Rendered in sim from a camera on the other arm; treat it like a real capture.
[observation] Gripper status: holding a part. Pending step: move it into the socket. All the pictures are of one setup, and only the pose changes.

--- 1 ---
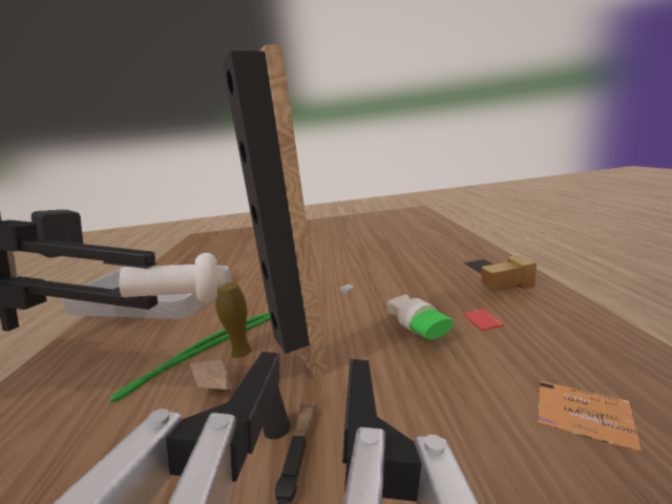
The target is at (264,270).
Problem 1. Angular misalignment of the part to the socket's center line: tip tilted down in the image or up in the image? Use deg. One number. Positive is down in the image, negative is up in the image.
13

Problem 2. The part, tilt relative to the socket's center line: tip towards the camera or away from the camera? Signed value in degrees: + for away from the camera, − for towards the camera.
-3

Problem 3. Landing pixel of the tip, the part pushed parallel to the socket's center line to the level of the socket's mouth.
(263,267)

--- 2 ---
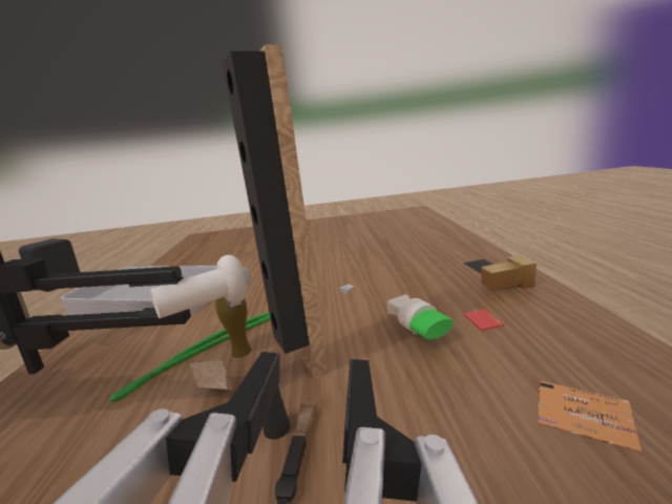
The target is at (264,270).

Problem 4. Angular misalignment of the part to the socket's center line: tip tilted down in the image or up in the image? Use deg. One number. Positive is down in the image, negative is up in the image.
-3

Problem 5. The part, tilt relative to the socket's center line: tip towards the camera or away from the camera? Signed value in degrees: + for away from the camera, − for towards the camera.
9

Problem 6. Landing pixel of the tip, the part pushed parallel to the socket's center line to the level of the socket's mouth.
(264,269)

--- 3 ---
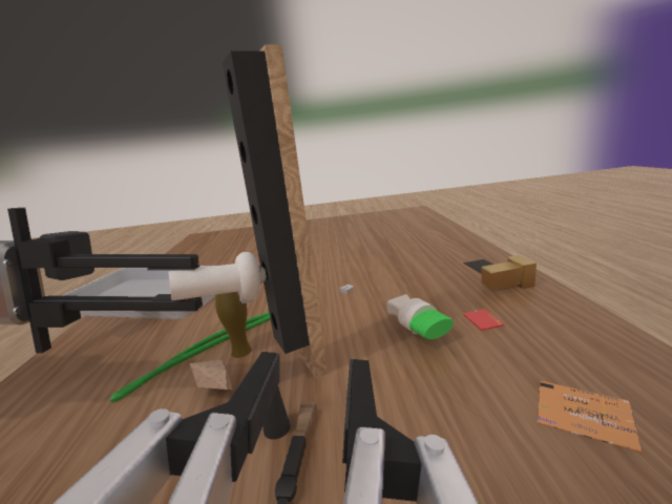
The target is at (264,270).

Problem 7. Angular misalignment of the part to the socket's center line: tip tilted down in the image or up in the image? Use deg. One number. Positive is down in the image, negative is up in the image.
8

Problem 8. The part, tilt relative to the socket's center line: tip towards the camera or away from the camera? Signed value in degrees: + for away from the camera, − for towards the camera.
2

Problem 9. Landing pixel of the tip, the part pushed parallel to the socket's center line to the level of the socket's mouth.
(265,273)

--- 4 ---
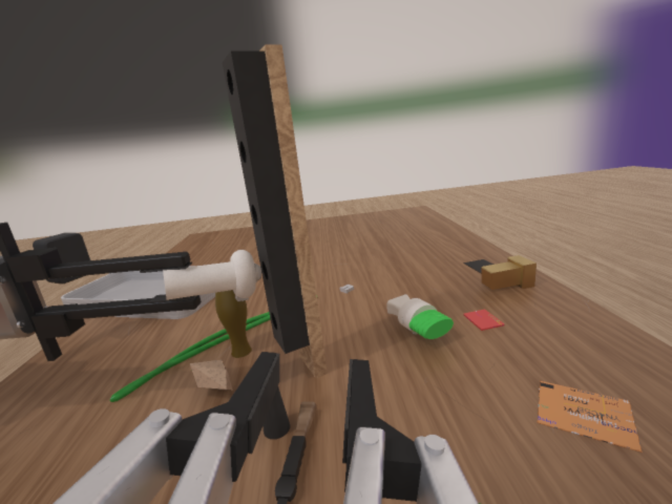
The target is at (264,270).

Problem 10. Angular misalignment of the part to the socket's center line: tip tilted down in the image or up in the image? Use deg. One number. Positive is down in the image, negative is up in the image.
7

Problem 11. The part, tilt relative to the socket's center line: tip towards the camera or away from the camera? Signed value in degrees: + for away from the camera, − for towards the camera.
3

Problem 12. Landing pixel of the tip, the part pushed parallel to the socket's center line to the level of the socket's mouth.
(264,270)

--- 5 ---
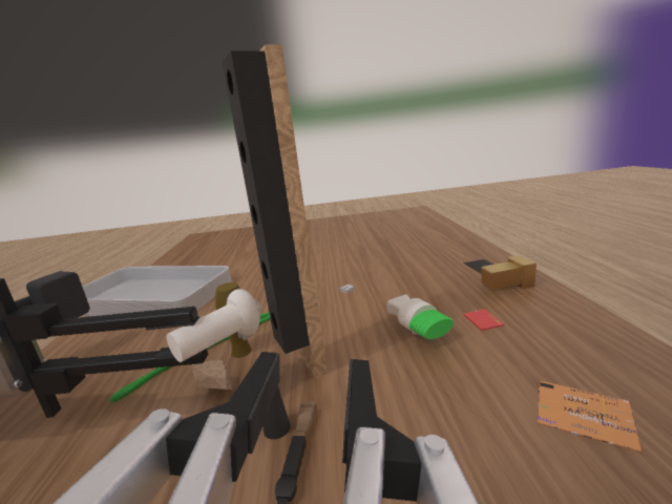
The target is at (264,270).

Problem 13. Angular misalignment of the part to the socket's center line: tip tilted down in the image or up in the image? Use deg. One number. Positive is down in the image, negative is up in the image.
-9

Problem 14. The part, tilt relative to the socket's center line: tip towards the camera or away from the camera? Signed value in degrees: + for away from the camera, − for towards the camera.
19

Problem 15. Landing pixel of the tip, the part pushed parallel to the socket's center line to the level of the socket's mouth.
(271,301)

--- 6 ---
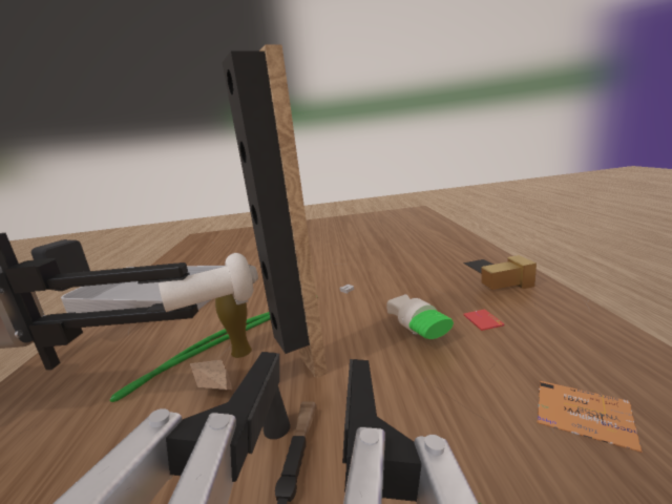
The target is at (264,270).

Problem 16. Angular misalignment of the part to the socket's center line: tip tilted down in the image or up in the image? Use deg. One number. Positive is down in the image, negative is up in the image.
0

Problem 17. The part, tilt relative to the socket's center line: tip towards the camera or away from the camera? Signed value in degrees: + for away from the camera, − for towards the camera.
0

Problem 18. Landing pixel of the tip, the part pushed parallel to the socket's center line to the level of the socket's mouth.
(264,270)

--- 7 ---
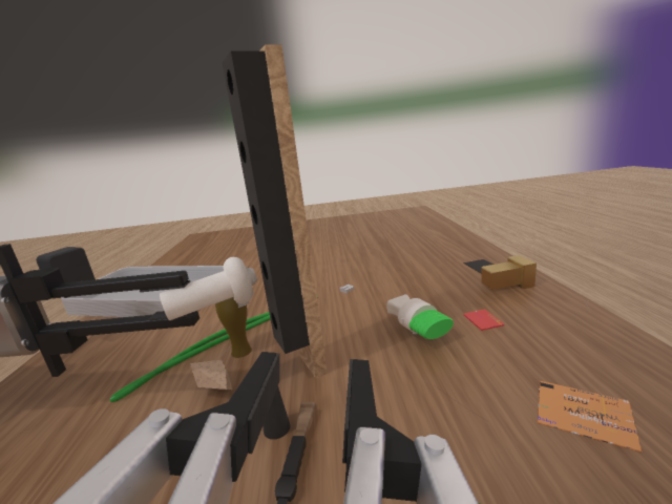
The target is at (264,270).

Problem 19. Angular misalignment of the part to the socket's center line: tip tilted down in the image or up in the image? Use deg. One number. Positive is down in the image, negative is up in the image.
-5

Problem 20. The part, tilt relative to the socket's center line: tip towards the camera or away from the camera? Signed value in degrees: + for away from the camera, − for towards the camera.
-2

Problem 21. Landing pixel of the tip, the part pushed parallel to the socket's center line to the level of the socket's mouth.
(264,272)

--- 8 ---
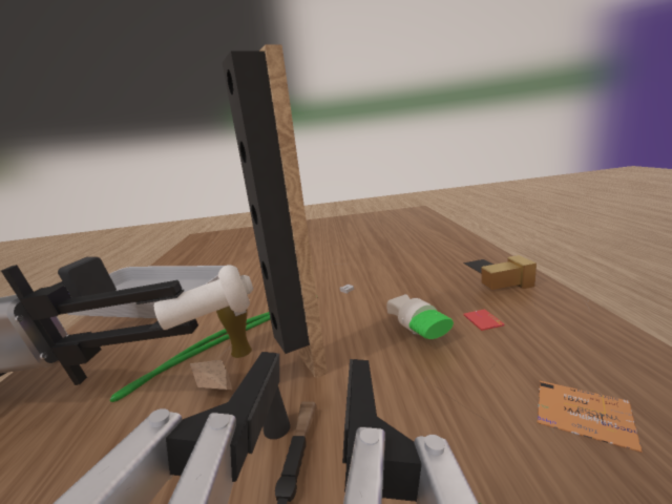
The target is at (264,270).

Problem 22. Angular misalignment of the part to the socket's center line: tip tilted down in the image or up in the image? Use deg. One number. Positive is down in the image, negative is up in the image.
-5

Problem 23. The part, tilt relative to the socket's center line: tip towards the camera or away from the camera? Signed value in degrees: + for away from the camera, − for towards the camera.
-8

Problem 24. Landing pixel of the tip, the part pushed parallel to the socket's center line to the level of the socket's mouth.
(267,278)
